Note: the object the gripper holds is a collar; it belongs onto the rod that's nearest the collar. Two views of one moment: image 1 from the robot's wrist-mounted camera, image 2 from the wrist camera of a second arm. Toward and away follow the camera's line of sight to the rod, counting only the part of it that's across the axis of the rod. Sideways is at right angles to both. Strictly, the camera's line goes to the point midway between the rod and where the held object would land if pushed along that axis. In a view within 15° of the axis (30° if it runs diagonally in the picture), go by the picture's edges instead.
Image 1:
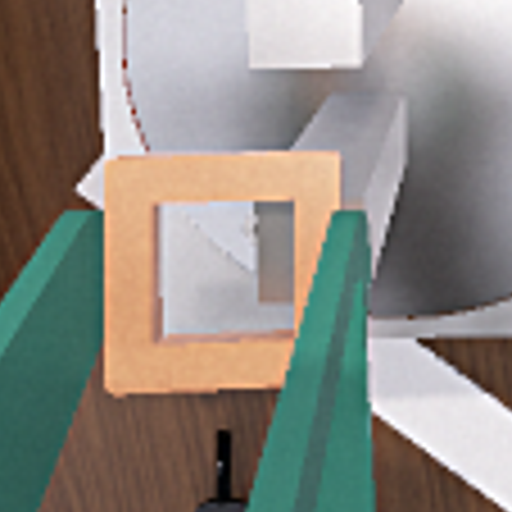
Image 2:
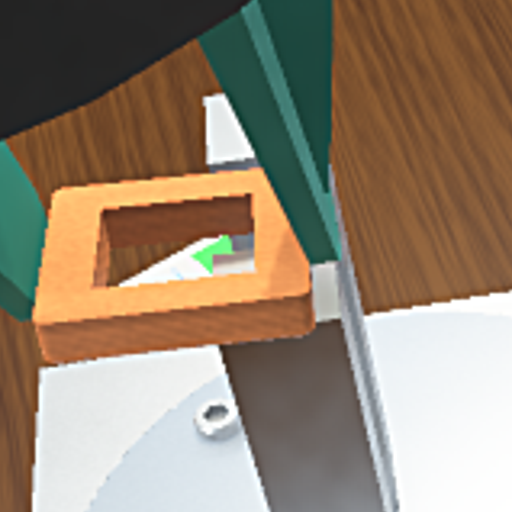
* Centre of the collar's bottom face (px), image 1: [230, 264]
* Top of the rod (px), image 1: [310, 251]
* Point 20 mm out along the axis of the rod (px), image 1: [273, 331]
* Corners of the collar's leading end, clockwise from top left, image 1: [115, 154], [342, 149], [344, 371], [115, 382]
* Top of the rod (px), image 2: [275, 285]
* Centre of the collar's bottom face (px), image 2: [184, 279]
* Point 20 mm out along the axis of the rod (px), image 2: [226, 103]
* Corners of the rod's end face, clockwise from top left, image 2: [211, 255], [331, 236], [341, 317], [215, 338]
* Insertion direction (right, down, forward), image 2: [0.04, 0.67, 0.74]
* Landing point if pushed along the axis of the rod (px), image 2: [190, 301]
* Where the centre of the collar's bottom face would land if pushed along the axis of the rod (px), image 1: [236, 255]
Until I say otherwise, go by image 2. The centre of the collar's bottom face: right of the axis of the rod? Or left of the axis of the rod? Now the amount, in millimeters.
Left, 7.4 mm
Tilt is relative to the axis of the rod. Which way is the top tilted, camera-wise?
Away from the camera.
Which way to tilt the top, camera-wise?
Toward the camera.
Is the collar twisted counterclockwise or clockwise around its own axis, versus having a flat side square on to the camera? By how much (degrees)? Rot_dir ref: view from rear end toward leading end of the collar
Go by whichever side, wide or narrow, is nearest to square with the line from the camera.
Clockwise, 7°
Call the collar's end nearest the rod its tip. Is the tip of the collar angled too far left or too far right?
Too far left
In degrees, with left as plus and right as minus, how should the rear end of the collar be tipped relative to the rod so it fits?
+5°
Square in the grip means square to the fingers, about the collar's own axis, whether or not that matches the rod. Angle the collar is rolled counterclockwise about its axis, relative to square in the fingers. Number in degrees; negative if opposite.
1
